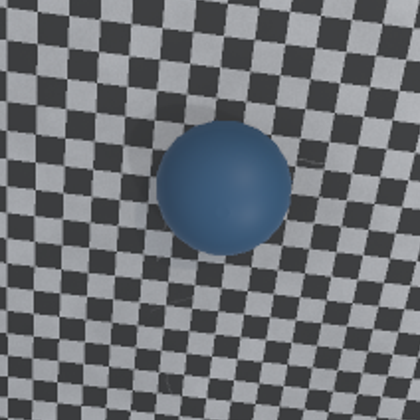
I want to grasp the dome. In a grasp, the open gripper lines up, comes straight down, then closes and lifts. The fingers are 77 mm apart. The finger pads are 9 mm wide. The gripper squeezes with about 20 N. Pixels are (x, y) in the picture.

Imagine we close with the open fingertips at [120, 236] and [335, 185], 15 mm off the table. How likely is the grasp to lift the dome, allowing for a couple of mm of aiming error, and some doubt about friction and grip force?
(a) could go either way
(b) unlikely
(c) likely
a
